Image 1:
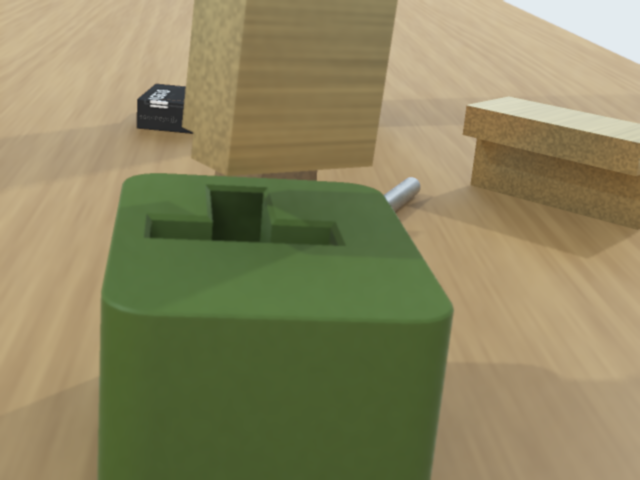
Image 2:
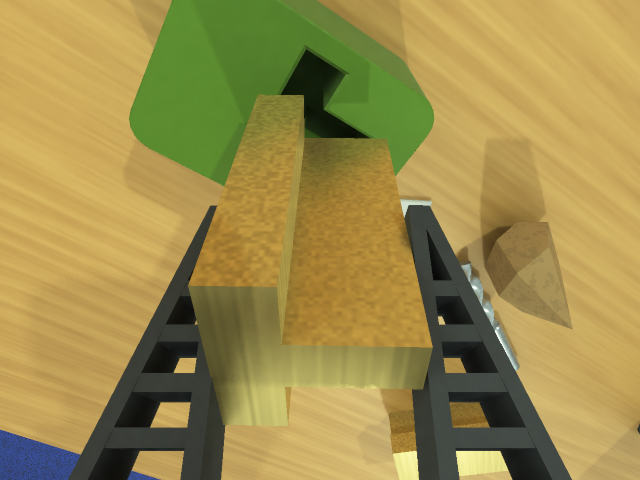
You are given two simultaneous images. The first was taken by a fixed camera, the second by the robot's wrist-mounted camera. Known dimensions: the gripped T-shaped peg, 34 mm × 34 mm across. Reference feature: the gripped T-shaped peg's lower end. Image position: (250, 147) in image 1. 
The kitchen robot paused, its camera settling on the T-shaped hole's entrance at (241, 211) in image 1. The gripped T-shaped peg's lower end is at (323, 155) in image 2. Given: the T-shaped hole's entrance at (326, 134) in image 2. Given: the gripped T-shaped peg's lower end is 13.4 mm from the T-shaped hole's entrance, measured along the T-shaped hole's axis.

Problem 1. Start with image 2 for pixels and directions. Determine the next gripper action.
Swing the gripped T-shaped peg's back end 2.6° toward the camera, pivoting on its tip. Twist it 31.6° clockwise, as seen from its back end. Move the gripped T-shaped peg 0.9 mm right and 0.6 mm toward the camera. Then push it straight in.

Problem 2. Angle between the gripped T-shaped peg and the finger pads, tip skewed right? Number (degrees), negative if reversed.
1.2
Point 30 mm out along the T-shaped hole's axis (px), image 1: (250, 61)
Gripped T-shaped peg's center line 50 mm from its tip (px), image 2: (320, 277)
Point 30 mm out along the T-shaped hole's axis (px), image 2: (328, 181)
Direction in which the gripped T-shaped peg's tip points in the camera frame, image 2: [0.02, -0.61, 0.79]
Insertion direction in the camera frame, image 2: [0.00, -0.58, 0.82]
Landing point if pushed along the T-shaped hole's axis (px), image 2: (323, 136)
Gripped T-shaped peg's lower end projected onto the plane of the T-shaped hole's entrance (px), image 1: (246, 212)
